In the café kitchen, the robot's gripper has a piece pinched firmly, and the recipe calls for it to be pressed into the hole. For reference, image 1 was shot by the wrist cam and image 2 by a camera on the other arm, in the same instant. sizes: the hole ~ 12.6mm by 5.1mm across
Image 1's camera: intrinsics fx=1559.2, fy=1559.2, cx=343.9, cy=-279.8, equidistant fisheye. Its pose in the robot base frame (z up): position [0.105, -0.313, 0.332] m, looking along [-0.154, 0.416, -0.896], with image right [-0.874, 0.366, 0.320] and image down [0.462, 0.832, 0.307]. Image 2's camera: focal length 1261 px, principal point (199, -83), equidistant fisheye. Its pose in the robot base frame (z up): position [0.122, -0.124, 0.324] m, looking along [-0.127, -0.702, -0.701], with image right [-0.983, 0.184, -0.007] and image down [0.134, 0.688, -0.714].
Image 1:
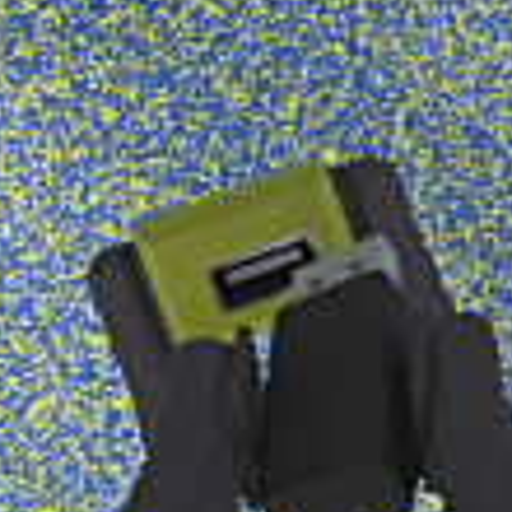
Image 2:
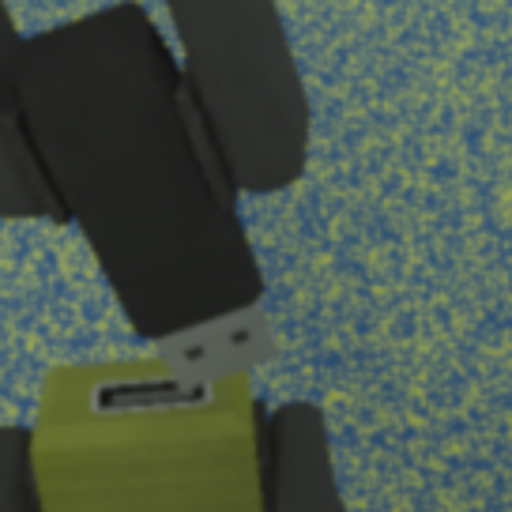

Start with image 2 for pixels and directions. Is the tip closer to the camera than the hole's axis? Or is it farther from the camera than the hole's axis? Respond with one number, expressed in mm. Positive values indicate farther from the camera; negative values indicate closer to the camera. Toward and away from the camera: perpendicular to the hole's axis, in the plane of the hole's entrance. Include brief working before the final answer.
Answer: Tip at (227, 361), hole at (151, 394)
Gap along the axis ≈ 4.7 mm
Pushed straight in, it lands at (231, 395)
Its miss has a component of 11.2 px closer to the camera
Scale that way ≈ 4.64 px/mm
Offset = 11.2 / 4.64 = 2.4 mm
=> -2.4
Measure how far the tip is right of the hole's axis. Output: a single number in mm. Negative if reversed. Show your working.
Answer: Tip at (227, 361), hole at (151, 394)
Gap along the axis ≈ 4.7 mm
Pushed straight in, it lands at (231, 395)
Its miss has a component of 79.2 px right
Scale that way ≈ 8.67 px/mm
Offset = 79.2 / 8.67 = 9.1 mm
=> 9.1
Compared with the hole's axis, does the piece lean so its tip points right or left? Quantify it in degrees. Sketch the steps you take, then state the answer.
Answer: Tip at (227, 361)
30 mm back along its center line: (141, 177)
If it were straight, that would be at (199, 118)
The difference has a component of 65.8 px left
At about 9.88 px/mm, that's 65.8 / 9.88 = 6.7 mm
Its tail end leans asin(6.7 / 30) = 13° that way, so its tip points right
=> Right, 13°
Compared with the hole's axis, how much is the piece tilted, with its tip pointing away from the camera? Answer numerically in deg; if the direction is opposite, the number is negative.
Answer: 17
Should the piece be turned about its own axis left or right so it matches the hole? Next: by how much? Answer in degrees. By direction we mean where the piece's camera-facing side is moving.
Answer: Left, 7°
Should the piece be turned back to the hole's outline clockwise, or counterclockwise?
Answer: clockwise
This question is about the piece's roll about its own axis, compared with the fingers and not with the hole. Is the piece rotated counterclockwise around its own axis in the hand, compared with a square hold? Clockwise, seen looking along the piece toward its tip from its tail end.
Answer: Yes
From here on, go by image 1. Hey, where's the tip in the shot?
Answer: (345, 266)
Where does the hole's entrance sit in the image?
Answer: (266, 273)
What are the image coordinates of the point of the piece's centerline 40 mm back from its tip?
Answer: (339, 464)
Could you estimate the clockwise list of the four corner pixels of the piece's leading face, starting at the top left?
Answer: (292, 270), (382, 231), (399, 260), (310, 299)
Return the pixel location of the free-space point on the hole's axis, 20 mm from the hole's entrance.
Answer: (270, 301)
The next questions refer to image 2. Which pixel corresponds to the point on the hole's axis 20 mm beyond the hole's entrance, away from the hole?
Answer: (129, 244)
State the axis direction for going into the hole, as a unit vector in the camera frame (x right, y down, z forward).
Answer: [0.11, 0.97, 0.20]
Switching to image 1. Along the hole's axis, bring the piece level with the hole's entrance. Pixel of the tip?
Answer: (343, 260)
